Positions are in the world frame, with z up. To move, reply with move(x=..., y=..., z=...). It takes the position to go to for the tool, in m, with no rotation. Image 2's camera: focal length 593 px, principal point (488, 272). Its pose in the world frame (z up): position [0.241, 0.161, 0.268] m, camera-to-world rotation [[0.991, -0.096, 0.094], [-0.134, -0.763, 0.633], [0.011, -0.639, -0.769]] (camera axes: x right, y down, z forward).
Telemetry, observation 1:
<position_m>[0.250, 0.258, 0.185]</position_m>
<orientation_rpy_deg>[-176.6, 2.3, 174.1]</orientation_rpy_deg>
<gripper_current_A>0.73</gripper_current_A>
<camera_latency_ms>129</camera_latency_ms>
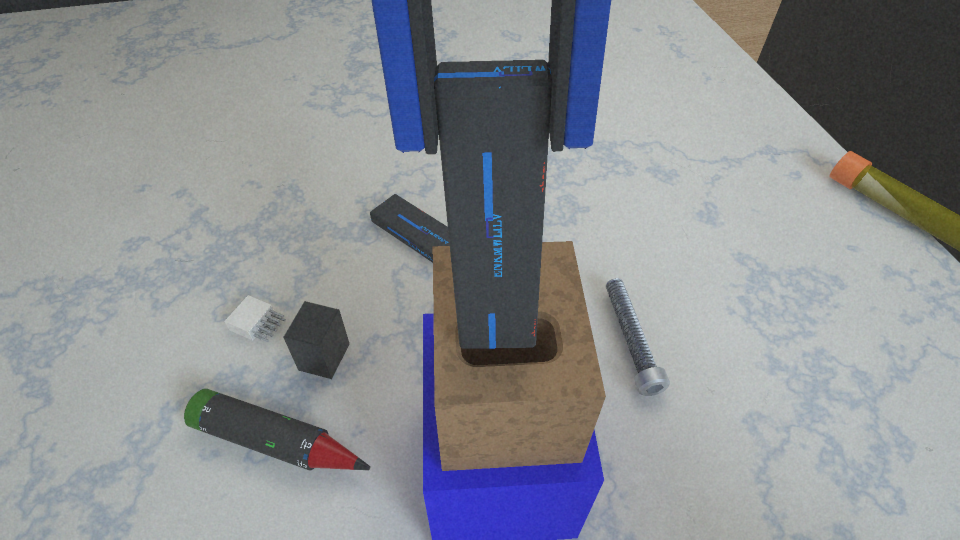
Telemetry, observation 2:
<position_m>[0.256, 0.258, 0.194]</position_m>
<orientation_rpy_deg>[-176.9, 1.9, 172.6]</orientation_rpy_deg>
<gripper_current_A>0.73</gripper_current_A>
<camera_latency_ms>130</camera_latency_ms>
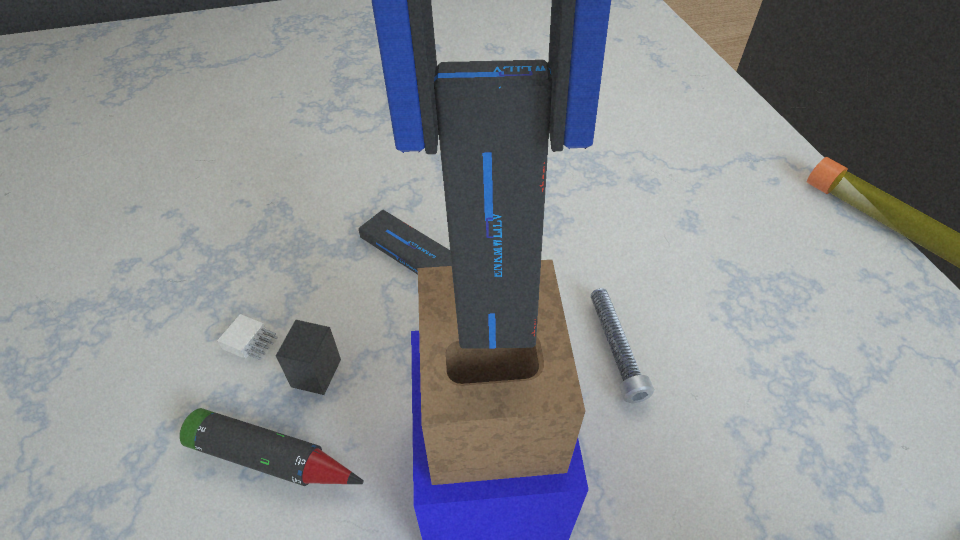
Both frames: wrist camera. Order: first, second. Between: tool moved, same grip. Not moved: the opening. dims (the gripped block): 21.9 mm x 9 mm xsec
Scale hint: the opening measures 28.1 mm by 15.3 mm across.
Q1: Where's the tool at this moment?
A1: [0.256, 0.258, 0.194]
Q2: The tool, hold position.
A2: move(x=0.256, y=0.258, z=0.194)
